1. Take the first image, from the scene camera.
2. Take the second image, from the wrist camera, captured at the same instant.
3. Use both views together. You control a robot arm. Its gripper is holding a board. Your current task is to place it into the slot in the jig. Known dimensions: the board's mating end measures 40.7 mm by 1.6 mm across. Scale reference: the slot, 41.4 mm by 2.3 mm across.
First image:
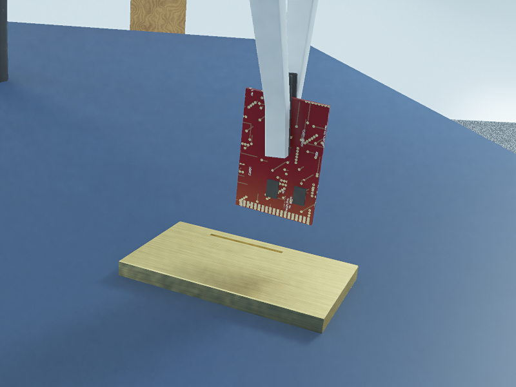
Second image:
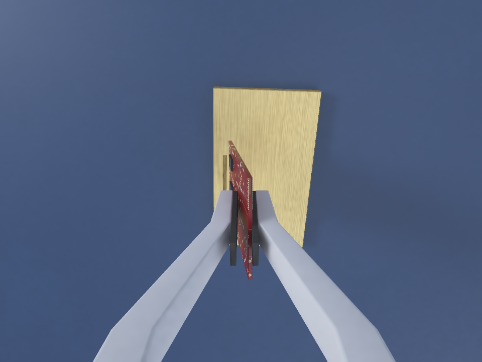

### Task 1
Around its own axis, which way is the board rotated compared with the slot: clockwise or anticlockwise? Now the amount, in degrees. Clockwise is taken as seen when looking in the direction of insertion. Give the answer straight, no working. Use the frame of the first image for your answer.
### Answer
anticlockwise, 2 degrees
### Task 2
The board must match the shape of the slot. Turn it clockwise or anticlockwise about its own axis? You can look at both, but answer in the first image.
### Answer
clockwise
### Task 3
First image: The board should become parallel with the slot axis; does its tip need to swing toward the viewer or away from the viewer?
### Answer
toward
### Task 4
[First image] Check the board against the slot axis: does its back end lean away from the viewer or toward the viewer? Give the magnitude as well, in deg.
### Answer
toward, 9 degrees
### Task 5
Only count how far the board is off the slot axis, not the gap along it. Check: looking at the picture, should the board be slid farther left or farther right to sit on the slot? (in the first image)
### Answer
Farther left
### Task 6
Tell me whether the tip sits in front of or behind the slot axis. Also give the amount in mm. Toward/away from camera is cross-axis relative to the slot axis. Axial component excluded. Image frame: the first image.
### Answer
in front, 9.1 mm
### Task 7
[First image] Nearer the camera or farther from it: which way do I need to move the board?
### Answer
Farther from it.
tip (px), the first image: [273, 214]
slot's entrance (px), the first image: [245, 243]
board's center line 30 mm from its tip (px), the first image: [279, 160]
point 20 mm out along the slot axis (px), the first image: [249, 207]
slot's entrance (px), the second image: [224, 186]
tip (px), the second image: [230, 177]
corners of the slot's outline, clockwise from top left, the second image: [223, 155], [227, 155], [226, 216], [222, 216]
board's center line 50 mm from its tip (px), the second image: [244, 216]
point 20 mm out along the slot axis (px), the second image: [222, 200]
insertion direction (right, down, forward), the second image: [0.00, -0.38, 0.93]
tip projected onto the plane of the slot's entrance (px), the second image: [231, 164]
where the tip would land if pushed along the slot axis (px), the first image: [269, 252]
